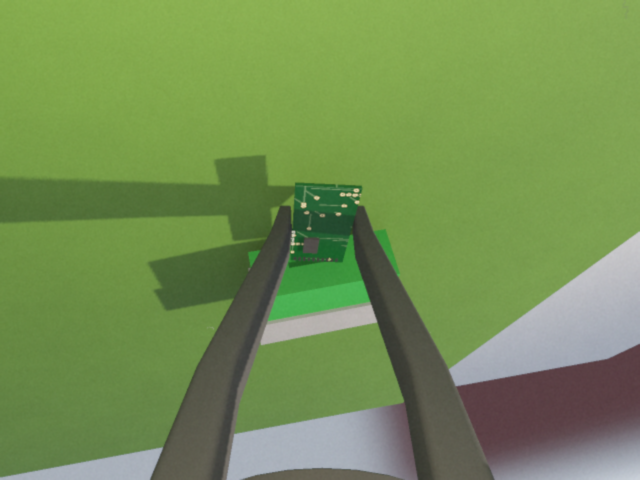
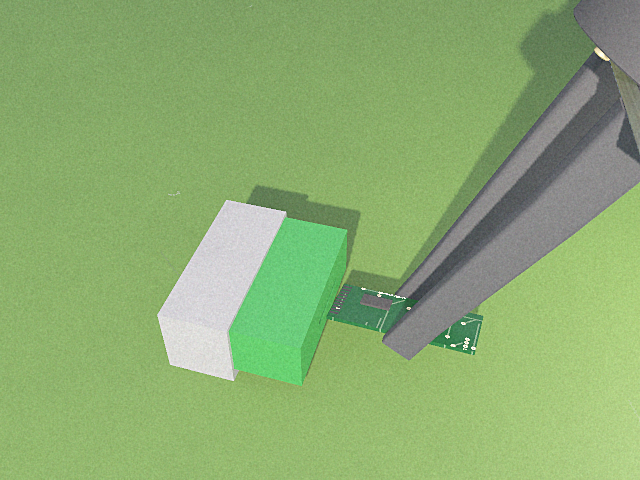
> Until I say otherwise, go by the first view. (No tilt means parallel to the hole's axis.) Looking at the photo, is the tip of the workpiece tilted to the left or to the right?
To the left.
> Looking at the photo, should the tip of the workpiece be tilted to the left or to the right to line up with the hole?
To the right.
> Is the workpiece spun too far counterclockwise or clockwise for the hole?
Clockwise
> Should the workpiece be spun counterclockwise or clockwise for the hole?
Counterclockwise
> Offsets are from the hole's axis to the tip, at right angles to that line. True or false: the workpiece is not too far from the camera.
True
